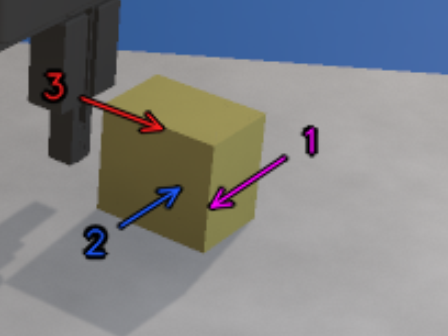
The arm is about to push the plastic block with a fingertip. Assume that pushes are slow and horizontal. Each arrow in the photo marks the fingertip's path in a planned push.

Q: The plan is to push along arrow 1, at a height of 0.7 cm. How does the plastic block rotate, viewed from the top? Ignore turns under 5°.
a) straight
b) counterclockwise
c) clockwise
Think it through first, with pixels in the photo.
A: The push goes from [284, 158] to [212, 206].
In the photo, it goes mostly left.
The center of mass is at [179, 162]. Projected to the push's height, it's at [176, 197].
The push's line passes below the center of mass.
Pushing left, below the center of mass, turns it clockwise.
Answer: c
